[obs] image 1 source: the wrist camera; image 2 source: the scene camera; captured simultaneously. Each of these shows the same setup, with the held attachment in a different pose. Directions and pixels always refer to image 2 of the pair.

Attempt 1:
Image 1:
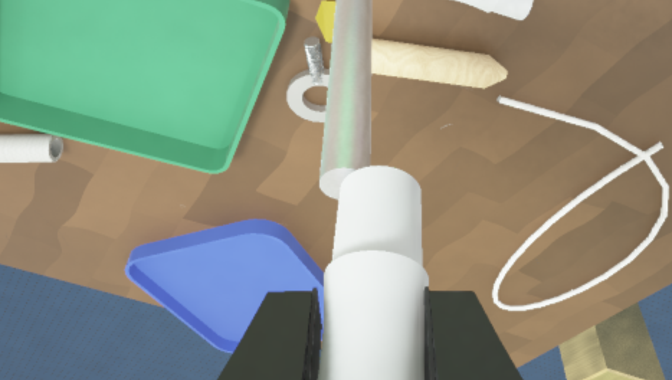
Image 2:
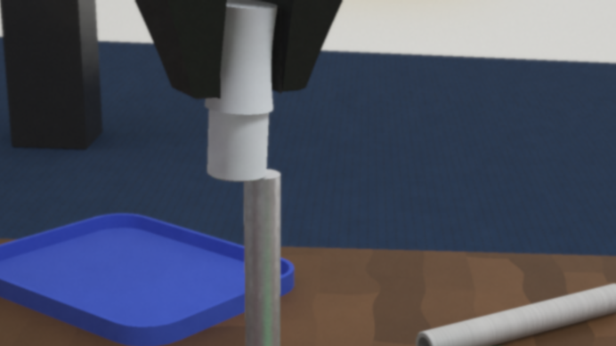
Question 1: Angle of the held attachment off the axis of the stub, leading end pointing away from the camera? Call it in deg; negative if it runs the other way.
-1
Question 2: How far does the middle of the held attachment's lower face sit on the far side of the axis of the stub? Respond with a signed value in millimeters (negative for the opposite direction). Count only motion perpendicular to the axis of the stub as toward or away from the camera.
-1.7
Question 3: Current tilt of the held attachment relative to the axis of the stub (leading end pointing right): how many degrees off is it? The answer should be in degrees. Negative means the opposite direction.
-2
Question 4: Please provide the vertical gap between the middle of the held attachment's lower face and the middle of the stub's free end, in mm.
0.5

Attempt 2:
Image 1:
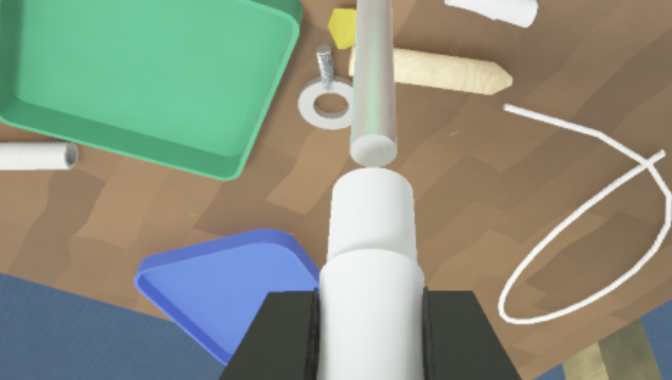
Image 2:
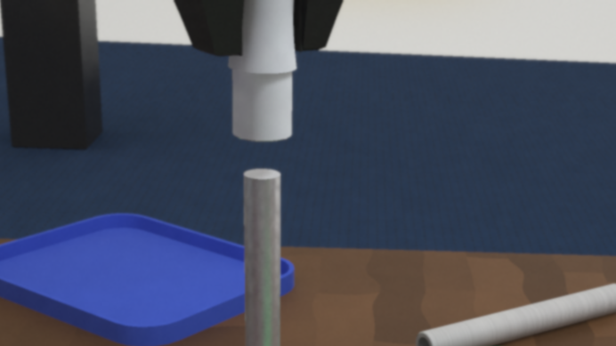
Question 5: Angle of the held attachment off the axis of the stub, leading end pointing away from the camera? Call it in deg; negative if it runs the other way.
0
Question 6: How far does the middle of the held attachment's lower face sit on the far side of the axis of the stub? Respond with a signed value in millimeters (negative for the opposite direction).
0.0
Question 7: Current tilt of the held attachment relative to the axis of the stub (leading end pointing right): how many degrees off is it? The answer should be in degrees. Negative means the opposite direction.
0
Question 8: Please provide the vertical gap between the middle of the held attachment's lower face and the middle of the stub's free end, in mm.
9.9

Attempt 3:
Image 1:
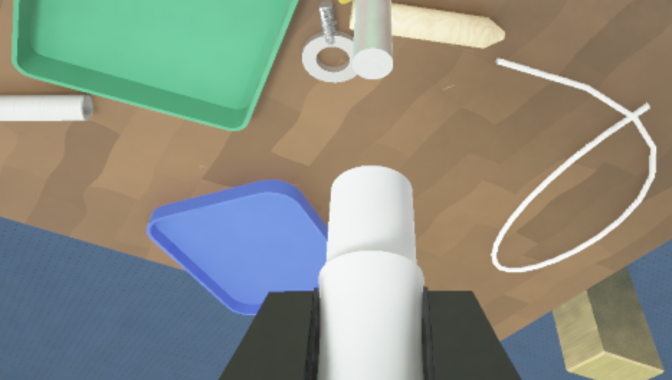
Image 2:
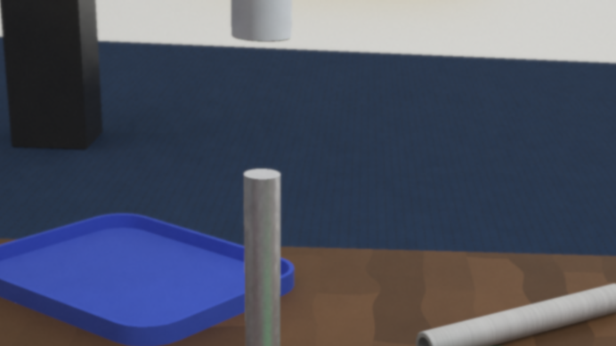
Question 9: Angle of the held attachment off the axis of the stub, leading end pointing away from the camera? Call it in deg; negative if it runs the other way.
0
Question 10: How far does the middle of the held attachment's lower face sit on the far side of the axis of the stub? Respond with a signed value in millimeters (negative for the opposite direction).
0.0
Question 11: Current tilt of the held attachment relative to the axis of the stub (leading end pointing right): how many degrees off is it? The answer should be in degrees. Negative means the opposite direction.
0
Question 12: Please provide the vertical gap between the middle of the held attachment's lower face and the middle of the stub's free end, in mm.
33.4

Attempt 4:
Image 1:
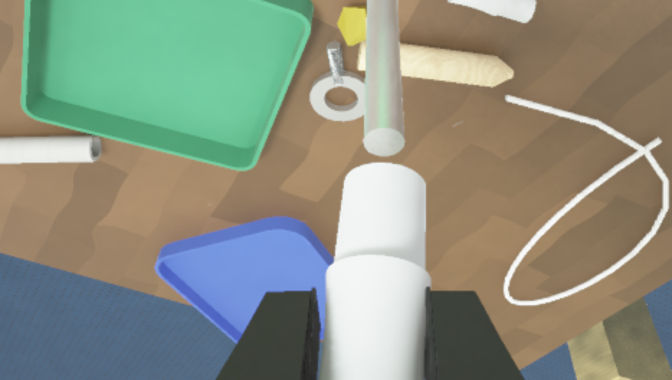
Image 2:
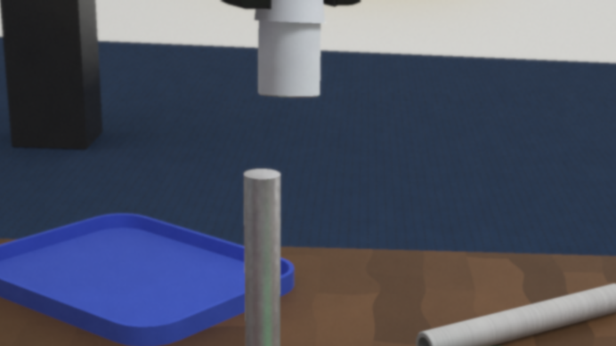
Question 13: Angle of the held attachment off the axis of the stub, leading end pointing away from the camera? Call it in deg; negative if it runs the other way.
-8
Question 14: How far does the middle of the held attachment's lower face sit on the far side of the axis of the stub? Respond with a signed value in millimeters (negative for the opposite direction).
-12.0
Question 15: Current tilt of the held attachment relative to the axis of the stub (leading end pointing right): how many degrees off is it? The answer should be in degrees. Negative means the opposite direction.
-1
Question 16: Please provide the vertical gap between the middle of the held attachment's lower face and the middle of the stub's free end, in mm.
22.4
